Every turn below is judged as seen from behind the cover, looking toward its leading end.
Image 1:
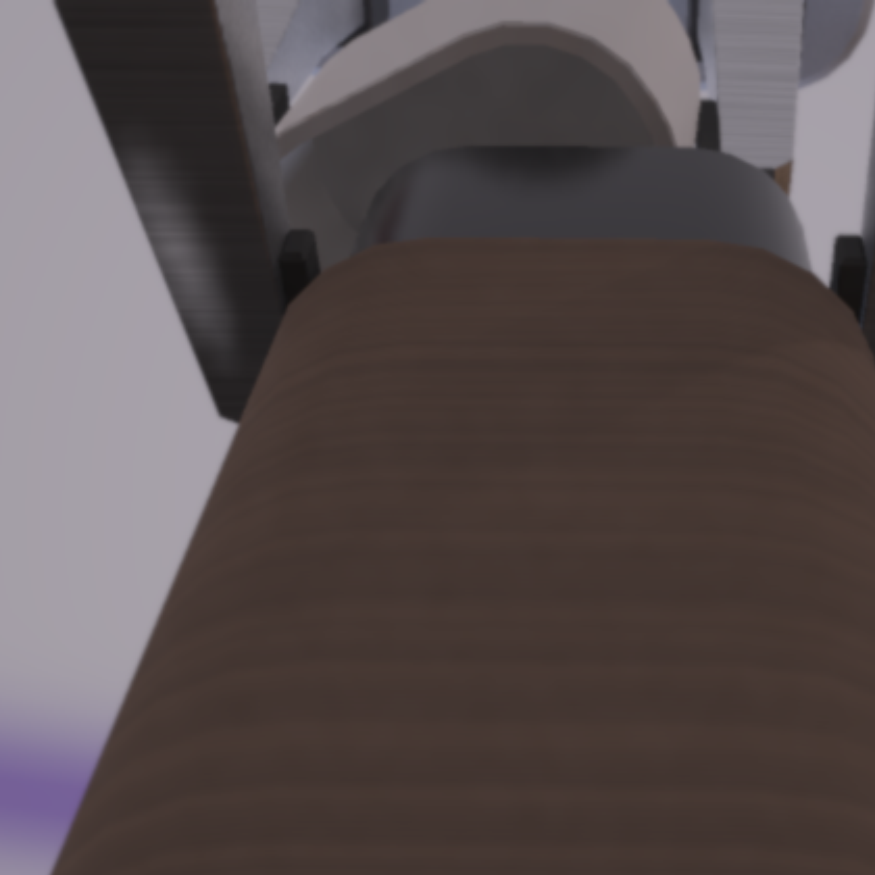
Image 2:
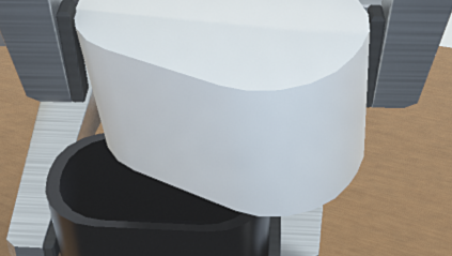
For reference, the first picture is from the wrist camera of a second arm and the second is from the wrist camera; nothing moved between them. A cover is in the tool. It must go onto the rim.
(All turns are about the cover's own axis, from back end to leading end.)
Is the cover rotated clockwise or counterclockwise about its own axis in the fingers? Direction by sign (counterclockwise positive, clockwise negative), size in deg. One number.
-30
